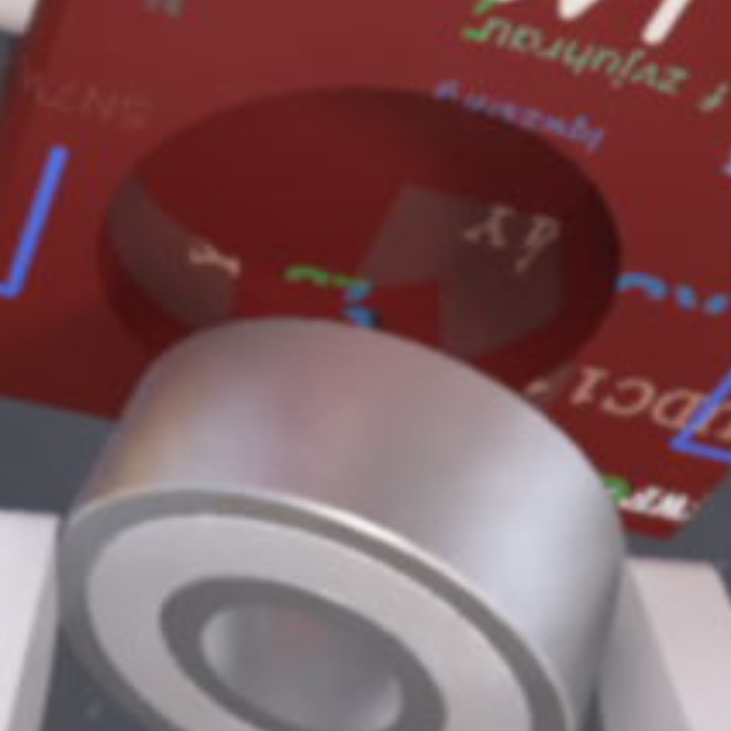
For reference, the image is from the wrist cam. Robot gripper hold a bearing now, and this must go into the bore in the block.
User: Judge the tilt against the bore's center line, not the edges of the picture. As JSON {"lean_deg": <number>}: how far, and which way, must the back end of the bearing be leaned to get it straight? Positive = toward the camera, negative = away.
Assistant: {"lean_deg": -3.8}
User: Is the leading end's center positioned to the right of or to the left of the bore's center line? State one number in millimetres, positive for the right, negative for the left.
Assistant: 1.0
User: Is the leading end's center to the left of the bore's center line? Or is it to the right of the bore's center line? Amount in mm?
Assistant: 1.0 mm right
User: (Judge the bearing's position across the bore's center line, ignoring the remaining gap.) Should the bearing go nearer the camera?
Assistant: Yes
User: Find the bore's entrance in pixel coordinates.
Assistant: (358, 273)
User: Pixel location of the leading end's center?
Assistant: (370, 505)
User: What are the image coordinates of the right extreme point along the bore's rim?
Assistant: (620, 278)
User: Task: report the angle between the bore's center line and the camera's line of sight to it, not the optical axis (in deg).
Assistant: 50.1
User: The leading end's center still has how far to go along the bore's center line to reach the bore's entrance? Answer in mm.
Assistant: 12.4 mm
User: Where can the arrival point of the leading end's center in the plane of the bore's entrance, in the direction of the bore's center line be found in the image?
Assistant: (373, 344)
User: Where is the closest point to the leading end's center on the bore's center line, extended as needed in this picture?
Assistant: (354, 437)
